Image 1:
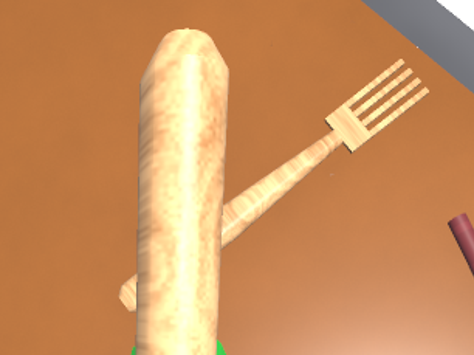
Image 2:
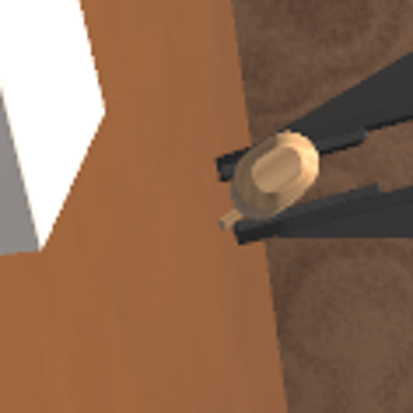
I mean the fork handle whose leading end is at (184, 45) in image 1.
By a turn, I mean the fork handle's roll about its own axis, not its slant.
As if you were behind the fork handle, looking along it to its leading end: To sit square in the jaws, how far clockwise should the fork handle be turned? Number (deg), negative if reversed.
-18.4

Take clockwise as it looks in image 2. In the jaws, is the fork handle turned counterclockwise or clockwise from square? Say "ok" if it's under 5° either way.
counterclockwise
